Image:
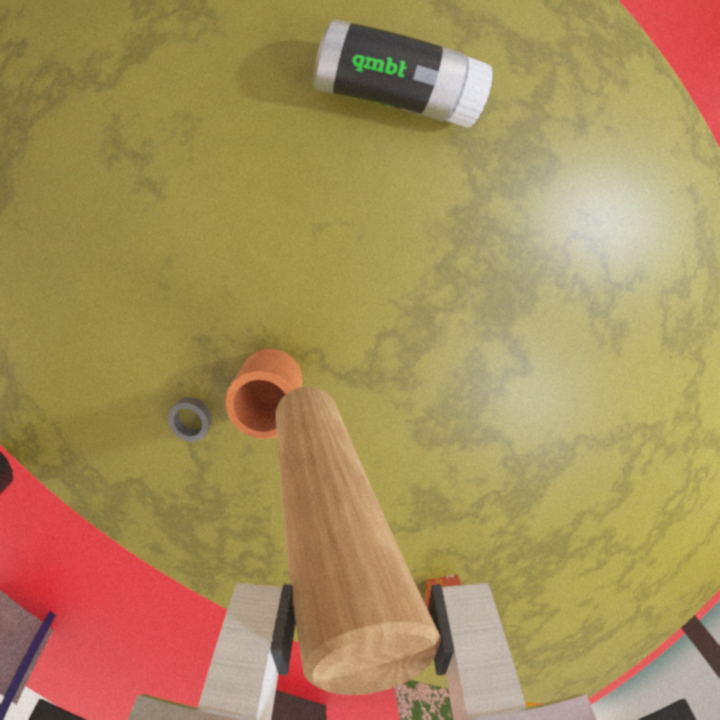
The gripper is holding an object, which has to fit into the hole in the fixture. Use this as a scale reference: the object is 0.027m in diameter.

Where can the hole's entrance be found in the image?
(261, 406)

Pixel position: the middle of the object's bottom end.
(306, 413)

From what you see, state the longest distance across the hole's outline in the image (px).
57

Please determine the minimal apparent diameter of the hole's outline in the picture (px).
51

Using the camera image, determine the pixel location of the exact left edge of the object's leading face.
(280, 408)

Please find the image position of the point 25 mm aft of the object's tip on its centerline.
(312, 440)

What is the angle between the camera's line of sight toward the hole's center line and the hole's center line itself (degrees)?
25

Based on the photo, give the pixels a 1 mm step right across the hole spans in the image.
2.1

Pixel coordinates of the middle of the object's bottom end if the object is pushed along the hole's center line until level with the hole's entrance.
(307, 399)

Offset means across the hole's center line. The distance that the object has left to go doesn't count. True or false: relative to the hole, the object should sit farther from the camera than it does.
True

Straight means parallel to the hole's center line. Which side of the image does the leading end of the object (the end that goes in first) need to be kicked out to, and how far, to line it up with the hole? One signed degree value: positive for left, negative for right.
-7°

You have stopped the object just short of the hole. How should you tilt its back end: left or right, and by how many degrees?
Left, 7°

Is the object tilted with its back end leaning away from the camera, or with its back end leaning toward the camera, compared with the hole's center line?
Toward

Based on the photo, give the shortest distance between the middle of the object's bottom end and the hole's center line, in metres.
0.0231
